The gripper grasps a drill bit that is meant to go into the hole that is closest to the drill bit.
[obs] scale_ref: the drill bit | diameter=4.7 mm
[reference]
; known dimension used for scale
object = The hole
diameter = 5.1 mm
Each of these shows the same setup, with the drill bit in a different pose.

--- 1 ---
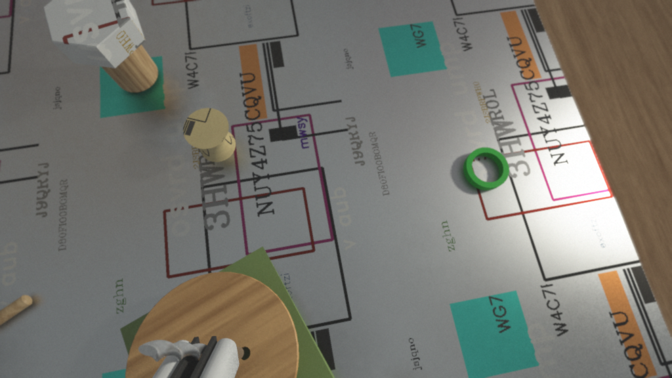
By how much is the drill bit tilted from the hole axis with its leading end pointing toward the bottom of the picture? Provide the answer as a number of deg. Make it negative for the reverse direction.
-0.2
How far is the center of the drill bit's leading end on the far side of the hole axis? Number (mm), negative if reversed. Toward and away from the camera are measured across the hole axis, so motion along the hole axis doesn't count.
+0.1
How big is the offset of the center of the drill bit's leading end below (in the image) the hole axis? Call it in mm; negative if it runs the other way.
+0.1
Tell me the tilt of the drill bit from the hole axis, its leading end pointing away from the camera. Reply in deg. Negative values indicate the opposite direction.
-0.4
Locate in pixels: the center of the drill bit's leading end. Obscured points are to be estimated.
(238, 353)
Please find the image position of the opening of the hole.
(244, 353)
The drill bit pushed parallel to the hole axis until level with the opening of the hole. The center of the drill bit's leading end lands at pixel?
(243, 353)

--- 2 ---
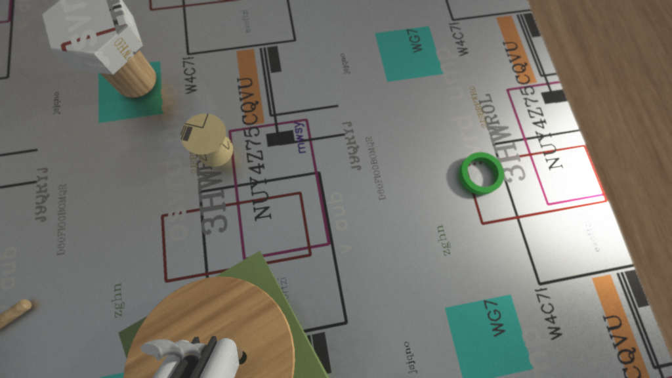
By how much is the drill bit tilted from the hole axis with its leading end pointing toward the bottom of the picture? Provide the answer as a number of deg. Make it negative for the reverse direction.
+0.2
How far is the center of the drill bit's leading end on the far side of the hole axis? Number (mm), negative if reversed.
-1.3
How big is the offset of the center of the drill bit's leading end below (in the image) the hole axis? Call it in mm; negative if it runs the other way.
-1.4
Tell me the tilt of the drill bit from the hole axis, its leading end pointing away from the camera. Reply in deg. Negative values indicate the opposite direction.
+0.4
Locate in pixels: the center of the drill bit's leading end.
(236, 353)
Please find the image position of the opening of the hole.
(240, 357)
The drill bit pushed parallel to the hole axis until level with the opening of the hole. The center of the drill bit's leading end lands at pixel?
(244, 354)

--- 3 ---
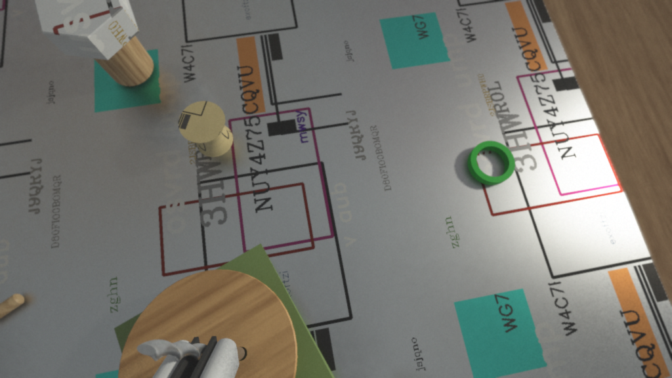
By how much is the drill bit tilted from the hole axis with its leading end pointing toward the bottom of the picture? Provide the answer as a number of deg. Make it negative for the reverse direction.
0.0
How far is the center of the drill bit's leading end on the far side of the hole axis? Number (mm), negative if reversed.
0.0
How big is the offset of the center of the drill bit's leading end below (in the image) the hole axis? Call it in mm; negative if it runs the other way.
0.0
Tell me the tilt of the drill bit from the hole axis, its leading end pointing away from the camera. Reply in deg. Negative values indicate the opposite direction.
-0.6
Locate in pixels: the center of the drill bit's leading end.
(239, 353)
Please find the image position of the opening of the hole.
(240, 353)
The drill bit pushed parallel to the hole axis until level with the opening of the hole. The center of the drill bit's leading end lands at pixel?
(240, 353)

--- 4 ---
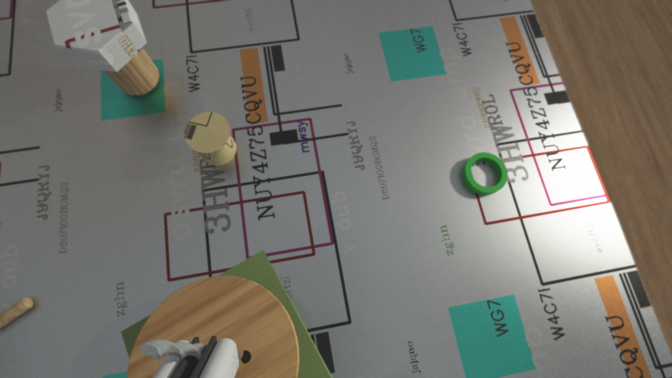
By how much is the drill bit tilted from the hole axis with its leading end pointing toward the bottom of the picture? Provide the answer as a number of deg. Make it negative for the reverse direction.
0.0
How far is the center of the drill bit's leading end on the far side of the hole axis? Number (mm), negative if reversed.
+0.4
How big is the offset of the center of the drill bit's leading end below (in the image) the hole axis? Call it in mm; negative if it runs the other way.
-1.2
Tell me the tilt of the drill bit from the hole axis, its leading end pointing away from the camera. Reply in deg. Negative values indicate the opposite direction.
-0.5
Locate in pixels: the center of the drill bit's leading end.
(237, 353)
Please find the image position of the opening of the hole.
(245, 356)
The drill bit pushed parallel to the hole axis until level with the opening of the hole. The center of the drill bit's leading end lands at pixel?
(244, 353)

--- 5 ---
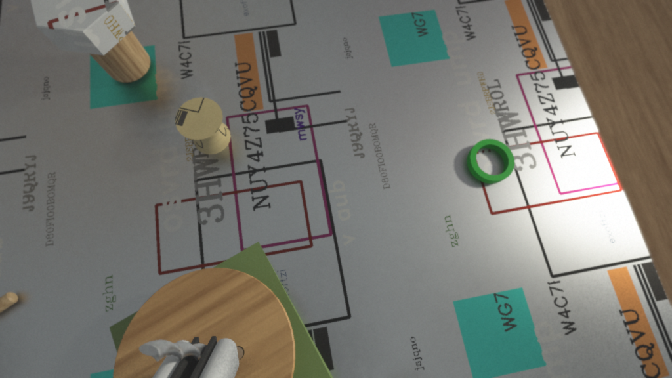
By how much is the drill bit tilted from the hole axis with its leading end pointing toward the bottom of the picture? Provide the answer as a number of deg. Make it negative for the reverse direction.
0.0
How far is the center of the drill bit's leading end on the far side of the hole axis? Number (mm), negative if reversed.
0.0
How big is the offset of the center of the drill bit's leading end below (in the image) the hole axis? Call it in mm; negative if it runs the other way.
+0.2
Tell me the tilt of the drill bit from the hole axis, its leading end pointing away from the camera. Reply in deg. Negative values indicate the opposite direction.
-0.1
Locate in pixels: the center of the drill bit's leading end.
(237, 353)
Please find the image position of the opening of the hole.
(237, 352)
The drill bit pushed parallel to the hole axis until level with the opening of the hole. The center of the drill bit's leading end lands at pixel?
(237, 353)

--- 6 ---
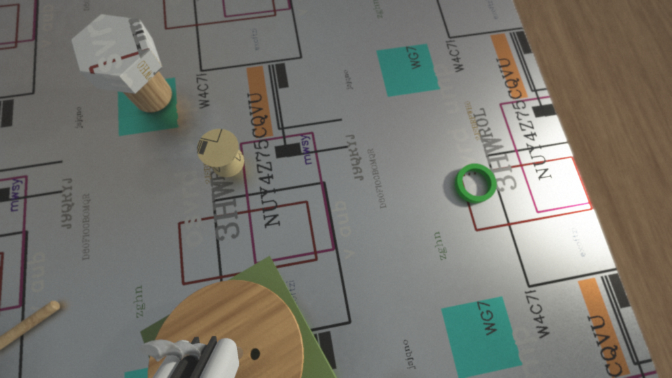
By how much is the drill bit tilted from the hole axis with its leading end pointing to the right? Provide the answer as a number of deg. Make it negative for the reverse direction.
0.0
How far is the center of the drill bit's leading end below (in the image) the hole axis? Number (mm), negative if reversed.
0.0
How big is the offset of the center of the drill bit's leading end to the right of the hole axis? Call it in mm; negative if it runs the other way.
0.0
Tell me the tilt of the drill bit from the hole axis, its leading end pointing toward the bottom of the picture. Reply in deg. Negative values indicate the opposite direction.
0.0
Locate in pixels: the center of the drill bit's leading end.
(237, 353)
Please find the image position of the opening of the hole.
(254, 354)
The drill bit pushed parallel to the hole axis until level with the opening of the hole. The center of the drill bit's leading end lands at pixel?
(254, 354)

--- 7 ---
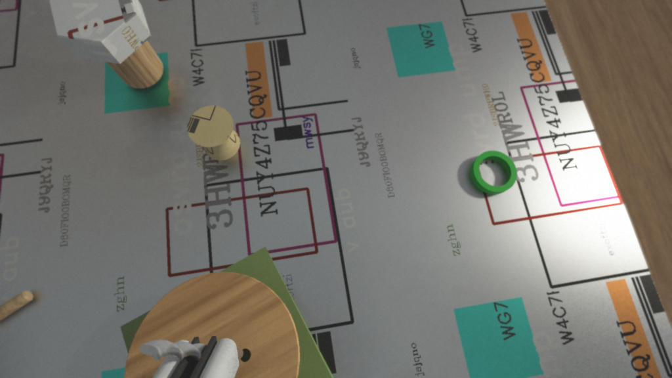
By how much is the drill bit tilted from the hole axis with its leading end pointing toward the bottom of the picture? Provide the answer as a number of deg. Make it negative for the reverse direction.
0.0
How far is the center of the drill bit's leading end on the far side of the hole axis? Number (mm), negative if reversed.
+1.1
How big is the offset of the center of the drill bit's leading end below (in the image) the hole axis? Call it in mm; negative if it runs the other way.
-0.6
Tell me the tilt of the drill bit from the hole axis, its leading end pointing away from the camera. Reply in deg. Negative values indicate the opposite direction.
0.0
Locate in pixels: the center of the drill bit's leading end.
(237, 353)
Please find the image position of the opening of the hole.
(244, 355)
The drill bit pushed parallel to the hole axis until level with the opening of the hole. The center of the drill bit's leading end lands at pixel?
(242, 353)

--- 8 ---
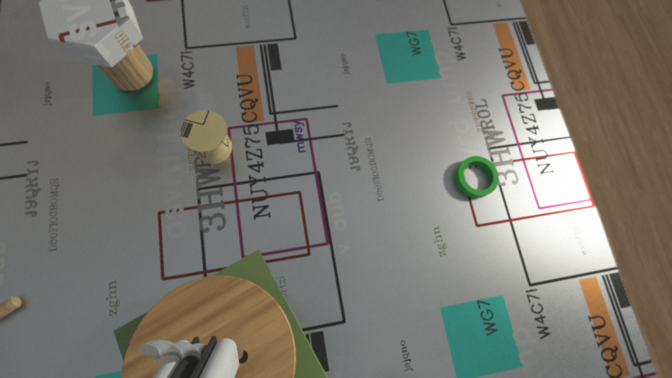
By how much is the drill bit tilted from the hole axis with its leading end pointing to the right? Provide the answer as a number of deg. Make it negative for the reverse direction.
+3.1
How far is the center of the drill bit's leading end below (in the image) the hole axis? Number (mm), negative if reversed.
-1.3
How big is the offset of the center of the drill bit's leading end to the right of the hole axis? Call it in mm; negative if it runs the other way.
+0.7
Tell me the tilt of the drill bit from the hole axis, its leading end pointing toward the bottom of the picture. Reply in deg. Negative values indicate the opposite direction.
+0.7
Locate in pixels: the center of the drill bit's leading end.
(237, 353)
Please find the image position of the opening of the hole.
(241, 356)
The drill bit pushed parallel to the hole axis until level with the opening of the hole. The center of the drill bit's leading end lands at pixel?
(243, 353)
